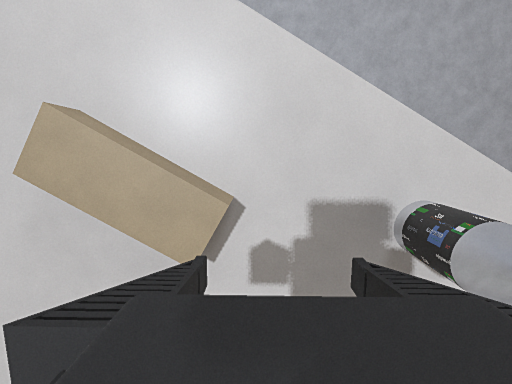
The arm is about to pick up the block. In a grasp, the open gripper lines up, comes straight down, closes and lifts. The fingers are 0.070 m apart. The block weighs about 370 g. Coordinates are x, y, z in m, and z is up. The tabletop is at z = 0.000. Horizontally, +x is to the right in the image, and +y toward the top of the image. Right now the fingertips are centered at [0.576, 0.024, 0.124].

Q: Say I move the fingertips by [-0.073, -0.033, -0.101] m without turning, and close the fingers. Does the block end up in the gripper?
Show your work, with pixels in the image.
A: Open fingertips: [148, 254] and [227, 255]
Their height above the table: 0.023 m
Way in: clear.
The fingers overlap it by 0.018 m from their tips.
They meet a corner or a slope.
That's too steep for friction to hold.
Answer: No

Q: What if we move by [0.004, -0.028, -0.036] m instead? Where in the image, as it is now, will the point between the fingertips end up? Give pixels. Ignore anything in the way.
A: [280, 288]

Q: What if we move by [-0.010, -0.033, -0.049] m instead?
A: [258, 284]
